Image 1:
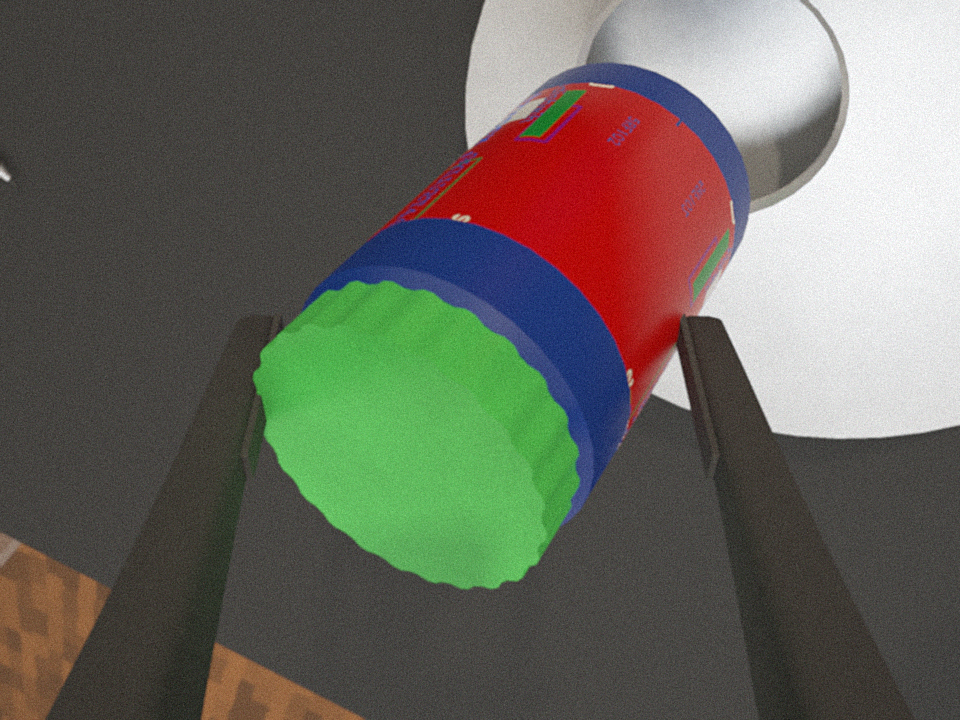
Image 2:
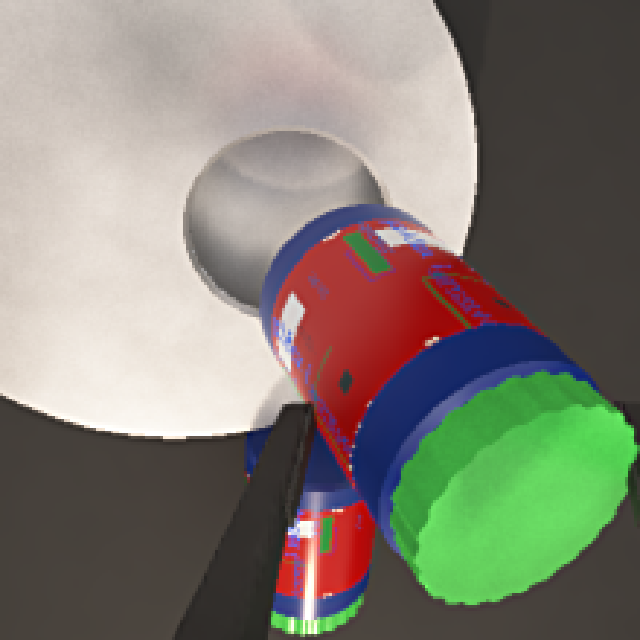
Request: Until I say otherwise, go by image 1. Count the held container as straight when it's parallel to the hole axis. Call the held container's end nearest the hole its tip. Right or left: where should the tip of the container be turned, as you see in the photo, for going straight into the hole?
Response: left

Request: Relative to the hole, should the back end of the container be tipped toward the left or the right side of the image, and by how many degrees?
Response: Toward the right side, 9 degrees

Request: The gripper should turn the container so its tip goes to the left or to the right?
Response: So the tip goes to the left.

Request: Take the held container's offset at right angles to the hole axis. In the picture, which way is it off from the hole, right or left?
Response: left

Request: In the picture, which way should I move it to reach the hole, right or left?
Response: right

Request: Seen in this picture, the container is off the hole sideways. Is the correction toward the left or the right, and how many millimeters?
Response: Toward the right, 10 mm
